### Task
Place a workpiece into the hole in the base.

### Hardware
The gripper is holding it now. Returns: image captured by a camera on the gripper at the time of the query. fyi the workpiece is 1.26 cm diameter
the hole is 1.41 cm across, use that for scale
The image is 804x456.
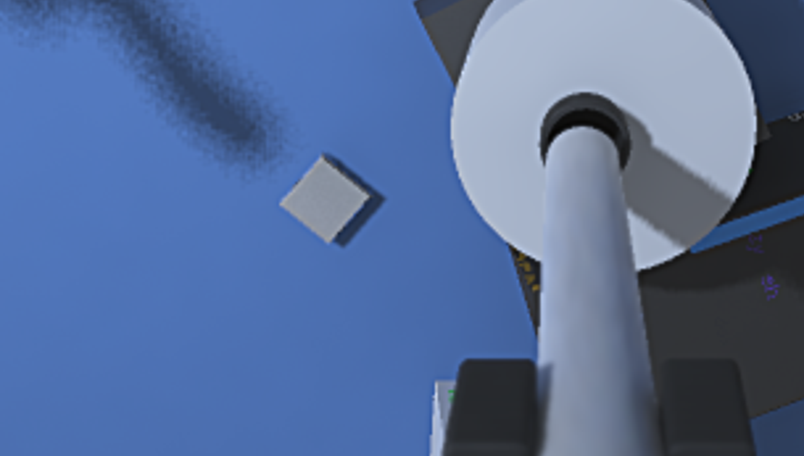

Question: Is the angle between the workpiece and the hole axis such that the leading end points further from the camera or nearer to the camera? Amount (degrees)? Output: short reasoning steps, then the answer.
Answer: If it were straight, the workpiece would be seen about 17° from end-on
It's seen about 17° from end-on
Its rear end leans 17 - 17 = 0°
Answer: 0 degrees

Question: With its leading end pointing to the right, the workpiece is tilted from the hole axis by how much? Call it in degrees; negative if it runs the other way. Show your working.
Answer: Leading end at (582, 162)
50 mm back along its center line: (588, 274)
If it were straight, that would be at (588, 274)
The difference has a component of 0.0 px to the left
At about 7.45 px/mm, that's 0.0 / 7.45 = 0.0 mm
Its rear end leans asin(0.0 / 50) = 0° that way
Answer: 0

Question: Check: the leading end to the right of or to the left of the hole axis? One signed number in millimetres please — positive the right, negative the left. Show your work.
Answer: Leading end at (582, 162), hole at (585, 146)
Gap along the axis ≈ 9.3 mm
Pushed straight in, it lands at (581, 146)
Its miss has a component of 3.8 px to the left
Scale that way ≈ 5.53 px/mm
Offset = 3.8 / 5.53 = 0.7 mm
Answer: -0.7
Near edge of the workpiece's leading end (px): (580, 127)
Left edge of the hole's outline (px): (546, 149)
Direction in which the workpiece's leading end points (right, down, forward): [-0.03, -0.14, 0.99]
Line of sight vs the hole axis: 17 degrees
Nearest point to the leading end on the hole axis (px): (586, 161)
